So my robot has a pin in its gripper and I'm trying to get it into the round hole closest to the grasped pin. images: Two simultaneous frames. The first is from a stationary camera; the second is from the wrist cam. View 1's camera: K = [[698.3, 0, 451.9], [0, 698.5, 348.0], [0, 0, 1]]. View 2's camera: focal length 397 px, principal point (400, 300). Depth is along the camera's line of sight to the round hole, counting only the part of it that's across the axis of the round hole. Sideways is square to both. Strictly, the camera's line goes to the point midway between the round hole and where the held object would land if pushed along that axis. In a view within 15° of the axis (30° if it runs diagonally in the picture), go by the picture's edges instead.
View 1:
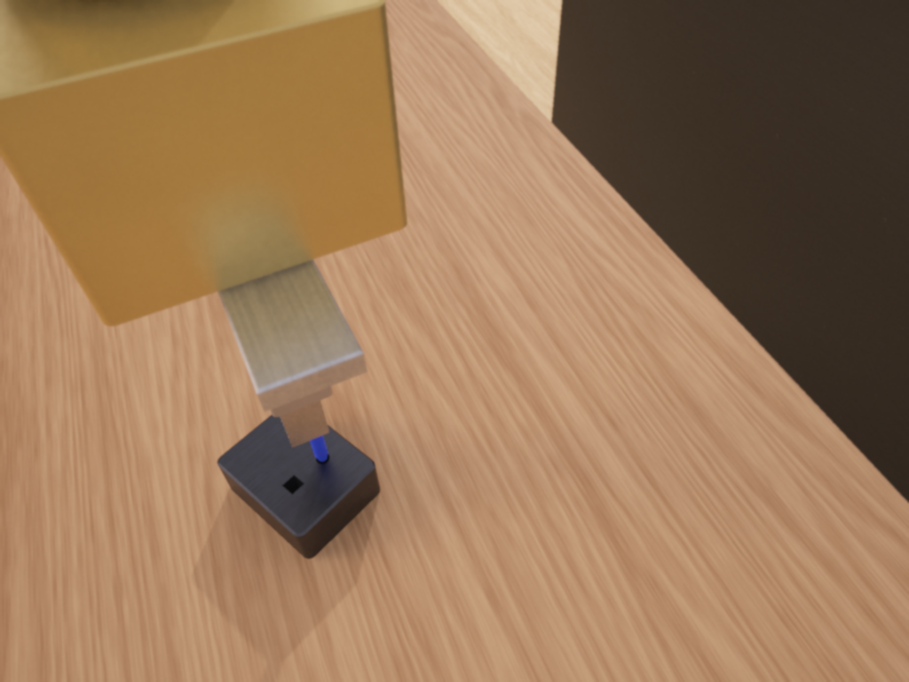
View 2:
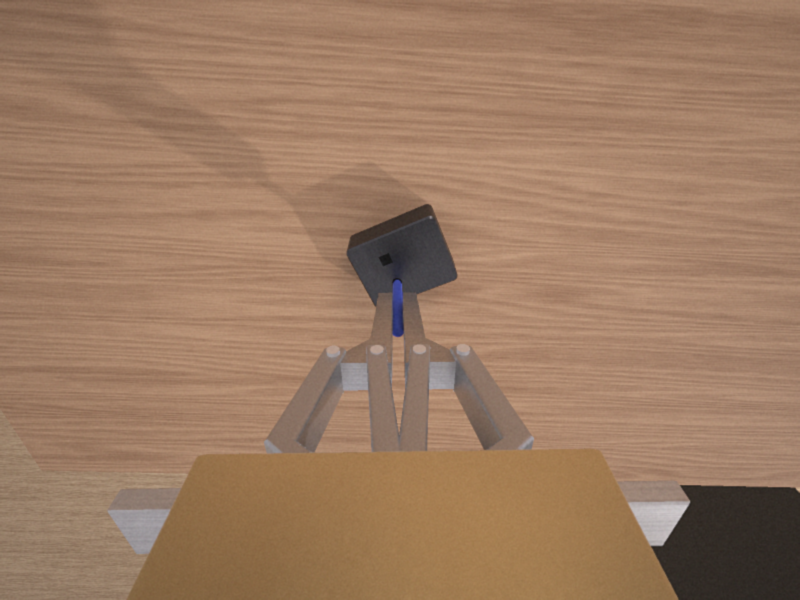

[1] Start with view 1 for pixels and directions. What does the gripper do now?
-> It's lined up and straight, so push it straight in.
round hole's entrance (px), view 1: (322, 458)
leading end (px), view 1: (322, 457)
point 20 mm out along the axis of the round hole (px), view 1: (312, 426)
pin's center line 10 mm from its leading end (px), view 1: (317, 442)
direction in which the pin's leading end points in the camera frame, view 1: [0.03, 0.65, 0.76]
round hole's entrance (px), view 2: (397, 282)
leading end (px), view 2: (397, 282)
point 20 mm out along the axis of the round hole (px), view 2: (397, 303)
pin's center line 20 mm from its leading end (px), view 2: (397, 303)
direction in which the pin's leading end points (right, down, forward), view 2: [-0.01, -0.52, 0.85]
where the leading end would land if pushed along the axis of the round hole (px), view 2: (397, 282)
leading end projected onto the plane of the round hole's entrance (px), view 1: (322, 457)
